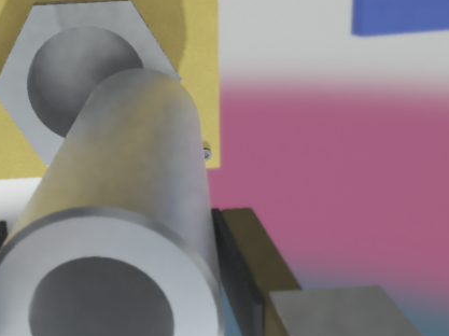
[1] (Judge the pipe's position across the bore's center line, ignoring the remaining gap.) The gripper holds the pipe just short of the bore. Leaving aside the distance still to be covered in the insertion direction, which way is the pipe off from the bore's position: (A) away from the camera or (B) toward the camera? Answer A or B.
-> A
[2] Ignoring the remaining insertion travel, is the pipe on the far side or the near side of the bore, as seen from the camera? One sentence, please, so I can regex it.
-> It is on the far side.
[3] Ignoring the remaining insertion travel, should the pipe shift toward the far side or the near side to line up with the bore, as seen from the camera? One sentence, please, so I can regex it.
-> It should shift toward the near side.
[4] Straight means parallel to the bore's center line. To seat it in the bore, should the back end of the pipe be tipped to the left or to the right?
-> right
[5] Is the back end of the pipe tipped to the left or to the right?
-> left
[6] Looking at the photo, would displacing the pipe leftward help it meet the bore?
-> Yes
